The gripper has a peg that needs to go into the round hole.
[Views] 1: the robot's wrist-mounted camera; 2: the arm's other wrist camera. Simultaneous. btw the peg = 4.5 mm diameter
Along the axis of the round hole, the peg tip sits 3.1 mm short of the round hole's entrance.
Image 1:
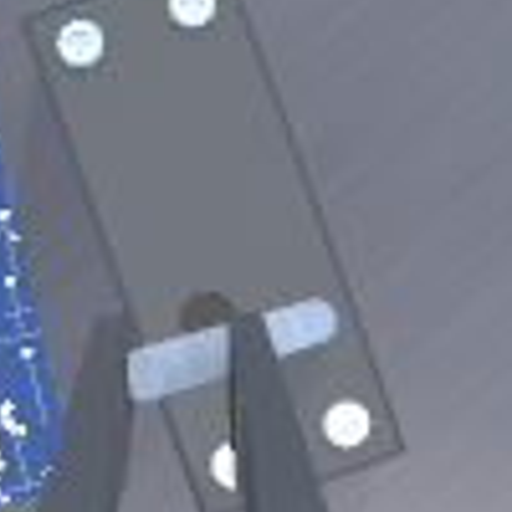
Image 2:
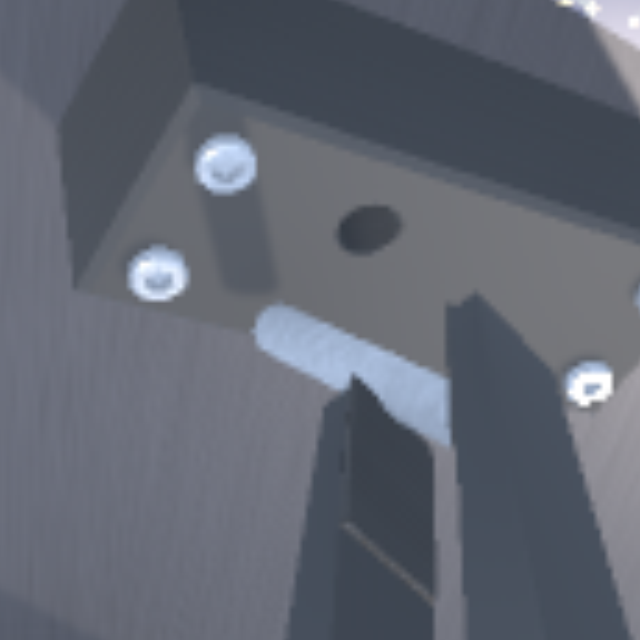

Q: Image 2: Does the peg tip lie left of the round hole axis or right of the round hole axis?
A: left
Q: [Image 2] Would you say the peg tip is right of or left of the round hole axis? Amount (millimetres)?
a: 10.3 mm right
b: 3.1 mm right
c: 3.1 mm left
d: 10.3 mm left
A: d
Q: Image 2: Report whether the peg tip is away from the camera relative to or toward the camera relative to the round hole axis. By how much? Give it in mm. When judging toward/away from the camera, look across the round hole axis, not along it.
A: 5.4 mm away
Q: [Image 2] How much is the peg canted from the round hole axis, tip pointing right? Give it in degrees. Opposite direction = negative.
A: -23.8
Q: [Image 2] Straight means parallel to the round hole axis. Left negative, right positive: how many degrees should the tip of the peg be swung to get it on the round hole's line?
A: 23.8°
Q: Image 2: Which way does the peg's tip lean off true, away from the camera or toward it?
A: Away
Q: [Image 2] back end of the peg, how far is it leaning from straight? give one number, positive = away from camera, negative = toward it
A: -25.2°
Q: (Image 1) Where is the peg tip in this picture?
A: (317, 320)
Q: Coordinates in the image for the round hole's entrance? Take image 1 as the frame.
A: (207, 318)
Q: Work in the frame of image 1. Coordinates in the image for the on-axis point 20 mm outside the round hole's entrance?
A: (212, 317)
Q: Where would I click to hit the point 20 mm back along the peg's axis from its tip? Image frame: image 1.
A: (220, 350)
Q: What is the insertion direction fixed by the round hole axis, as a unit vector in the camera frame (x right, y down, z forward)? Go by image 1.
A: [-0.01, -0.05, 1.00]
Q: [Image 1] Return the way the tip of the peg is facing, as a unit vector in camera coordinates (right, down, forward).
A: [0.53, -0.19, 0.83]
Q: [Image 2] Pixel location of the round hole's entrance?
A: (369, 230)
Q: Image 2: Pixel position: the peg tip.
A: (277, 328)
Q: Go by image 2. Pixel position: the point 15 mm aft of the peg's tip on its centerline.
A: (361, 370)
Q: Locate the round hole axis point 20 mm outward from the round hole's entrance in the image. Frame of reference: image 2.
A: (427, 400)
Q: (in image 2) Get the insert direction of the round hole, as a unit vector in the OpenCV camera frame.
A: [-0.34, -0.65, 0.68]
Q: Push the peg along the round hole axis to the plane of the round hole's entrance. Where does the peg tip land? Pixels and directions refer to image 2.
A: (270, 304)
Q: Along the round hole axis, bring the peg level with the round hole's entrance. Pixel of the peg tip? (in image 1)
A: (314, 320)
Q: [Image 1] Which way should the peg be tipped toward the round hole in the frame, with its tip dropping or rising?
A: dropping
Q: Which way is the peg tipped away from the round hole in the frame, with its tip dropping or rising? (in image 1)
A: rising
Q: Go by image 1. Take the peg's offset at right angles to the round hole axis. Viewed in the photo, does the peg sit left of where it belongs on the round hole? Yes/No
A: No
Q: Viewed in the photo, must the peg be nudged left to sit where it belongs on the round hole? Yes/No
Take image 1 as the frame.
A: Yes
